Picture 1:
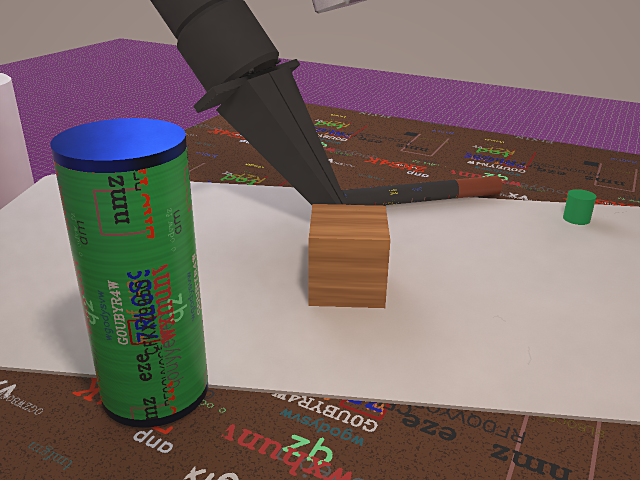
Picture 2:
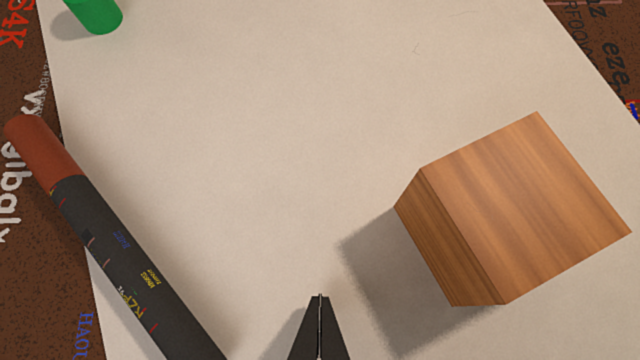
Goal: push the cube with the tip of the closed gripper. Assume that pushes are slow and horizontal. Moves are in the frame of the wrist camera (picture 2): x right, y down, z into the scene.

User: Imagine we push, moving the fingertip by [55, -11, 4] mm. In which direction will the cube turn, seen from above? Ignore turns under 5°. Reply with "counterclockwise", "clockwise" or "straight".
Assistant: counterclockwise

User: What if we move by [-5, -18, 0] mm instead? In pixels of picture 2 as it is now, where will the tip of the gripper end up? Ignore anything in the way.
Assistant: [306, 260]

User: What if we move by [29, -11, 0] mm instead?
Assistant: [392, 279]
